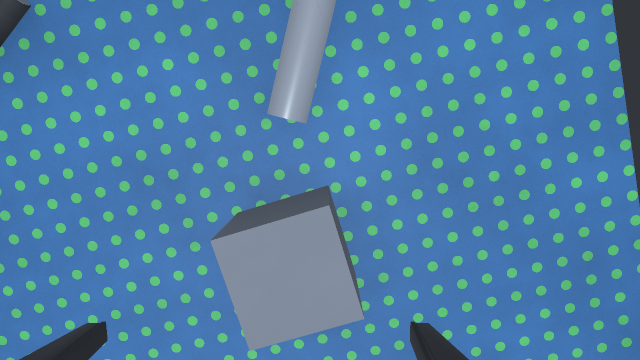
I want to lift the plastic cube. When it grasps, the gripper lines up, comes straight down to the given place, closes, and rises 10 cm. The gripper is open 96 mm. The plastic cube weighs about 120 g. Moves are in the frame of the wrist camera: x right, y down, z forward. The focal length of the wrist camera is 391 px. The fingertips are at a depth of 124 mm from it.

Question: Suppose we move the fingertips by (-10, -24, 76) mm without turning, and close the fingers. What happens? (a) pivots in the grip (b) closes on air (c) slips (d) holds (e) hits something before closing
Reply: d

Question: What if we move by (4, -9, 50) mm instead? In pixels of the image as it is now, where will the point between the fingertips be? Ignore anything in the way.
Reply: (284, 266)

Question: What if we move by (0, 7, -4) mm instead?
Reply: (255, 359)
